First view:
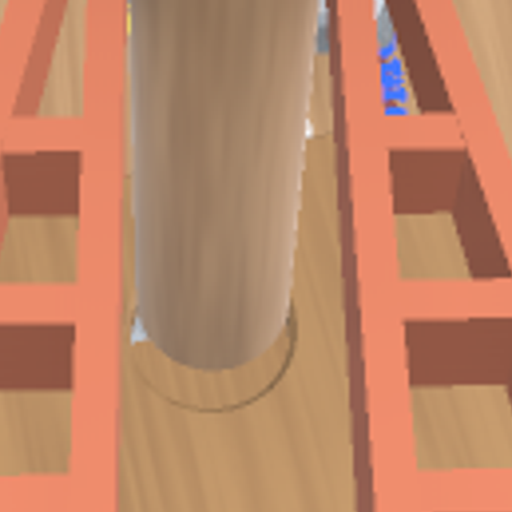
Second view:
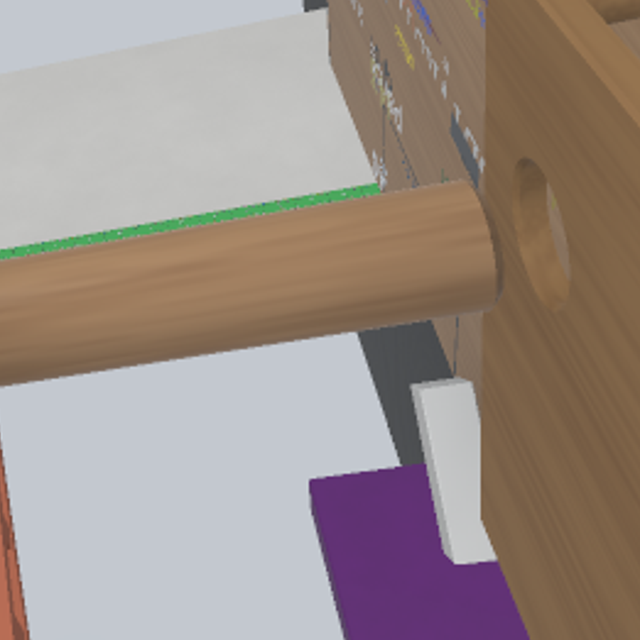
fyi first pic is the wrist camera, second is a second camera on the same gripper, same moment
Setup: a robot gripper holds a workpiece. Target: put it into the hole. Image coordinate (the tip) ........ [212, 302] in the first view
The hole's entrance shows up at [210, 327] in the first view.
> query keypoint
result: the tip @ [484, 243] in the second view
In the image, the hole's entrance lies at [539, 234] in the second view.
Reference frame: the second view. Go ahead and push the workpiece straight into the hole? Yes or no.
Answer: Yes. It's lined up and straight, so push it straight in.
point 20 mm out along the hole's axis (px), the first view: [215, 208]
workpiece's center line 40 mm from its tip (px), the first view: [222, 22]
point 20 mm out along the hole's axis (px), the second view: [311, 272]
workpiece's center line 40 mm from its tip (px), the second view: [47, 315]
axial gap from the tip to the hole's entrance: 5 mm
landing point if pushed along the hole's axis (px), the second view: [539, 234]
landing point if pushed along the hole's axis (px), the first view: [211, 327]
